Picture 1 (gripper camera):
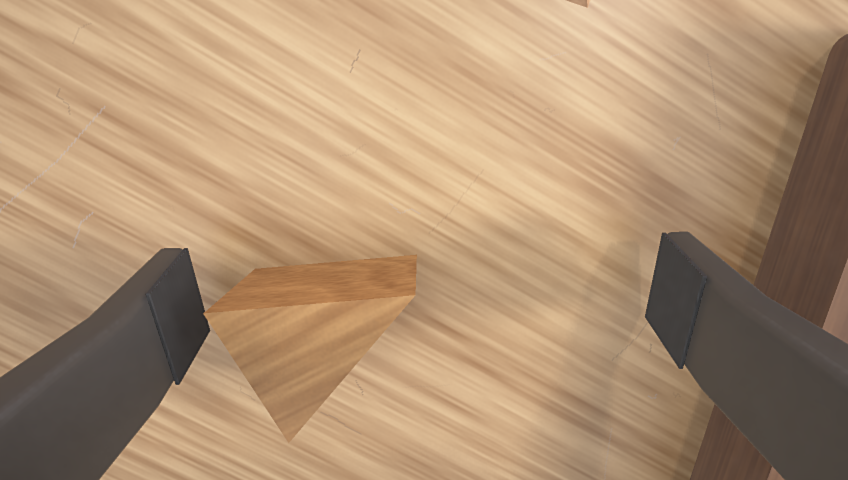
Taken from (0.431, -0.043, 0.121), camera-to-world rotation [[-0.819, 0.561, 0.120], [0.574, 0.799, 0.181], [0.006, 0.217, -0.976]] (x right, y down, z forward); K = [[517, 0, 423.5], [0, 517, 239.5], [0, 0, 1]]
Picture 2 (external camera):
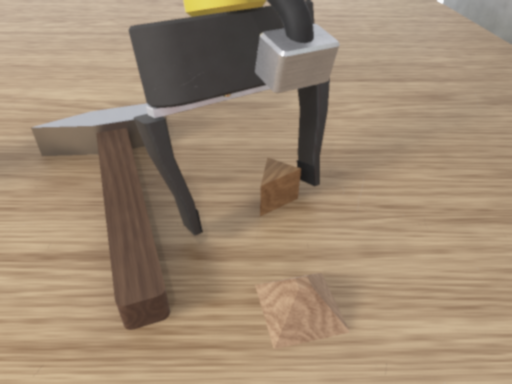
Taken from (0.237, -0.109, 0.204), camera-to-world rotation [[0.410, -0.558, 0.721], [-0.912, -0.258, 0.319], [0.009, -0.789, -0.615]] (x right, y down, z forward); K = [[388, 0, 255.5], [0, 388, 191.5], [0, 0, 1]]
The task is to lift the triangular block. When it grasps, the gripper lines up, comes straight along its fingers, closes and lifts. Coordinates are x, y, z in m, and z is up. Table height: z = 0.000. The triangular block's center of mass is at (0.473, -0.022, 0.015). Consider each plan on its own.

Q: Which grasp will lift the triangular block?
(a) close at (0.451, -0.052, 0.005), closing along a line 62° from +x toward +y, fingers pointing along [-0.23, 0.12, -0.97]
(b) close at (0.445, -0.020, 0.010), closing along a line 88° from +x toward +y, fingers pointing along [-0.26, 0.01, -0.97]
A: (b)

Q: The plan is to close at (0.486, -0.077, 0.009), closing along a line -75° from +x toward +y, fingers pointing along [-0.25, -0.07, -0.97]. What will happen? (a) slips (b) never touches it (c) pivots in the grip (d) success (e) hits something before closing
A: e
